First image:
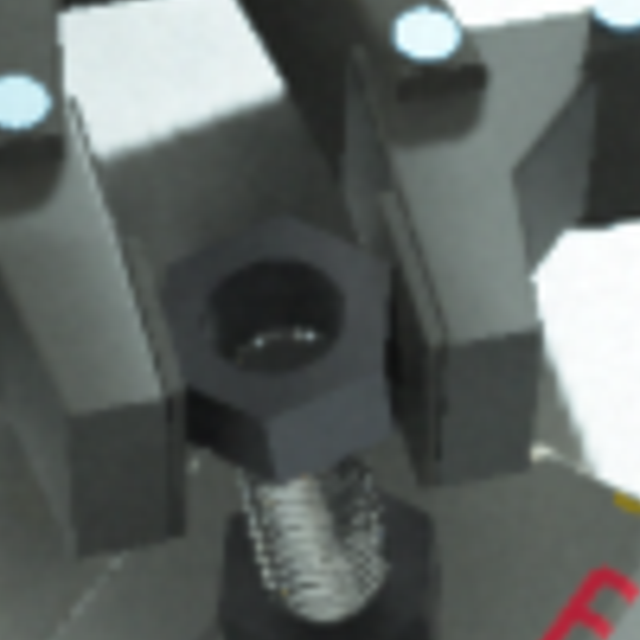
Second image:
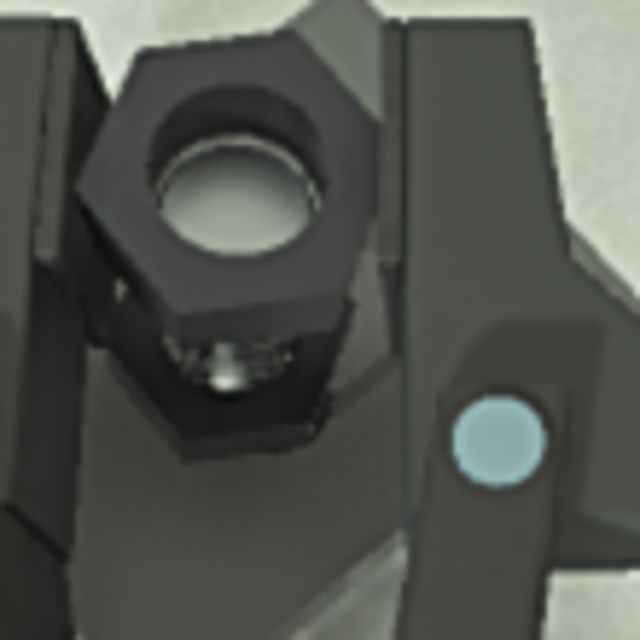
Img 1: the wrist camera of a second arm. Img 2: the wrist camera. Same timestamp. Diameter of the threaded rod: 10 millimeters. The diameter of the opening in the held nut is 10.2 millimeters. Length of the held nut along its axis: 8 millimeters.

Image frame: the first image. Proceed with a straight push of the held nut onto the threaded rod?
Yes. It's lined up and straight, so guide it straight on.
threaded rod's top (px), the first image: [288, 386]
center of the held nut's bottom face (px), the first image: [289, 385]
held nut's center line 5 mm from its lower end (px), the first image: [280, 344]
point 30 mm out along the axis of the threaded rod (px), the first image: [234, 126]
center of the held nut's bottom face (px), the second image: [235, 215]
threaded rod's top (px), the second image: [235, 217]
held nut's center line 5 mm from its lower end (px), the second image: [236, 188]
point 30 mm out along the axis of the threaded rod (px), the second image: [247, 10]
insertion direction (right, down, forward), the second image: [-0.13, 0.47, 0.87]
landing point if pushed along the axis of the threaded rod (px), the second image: [235, 216]
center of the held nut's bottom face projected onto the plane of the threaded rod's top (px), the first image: [289, 386]
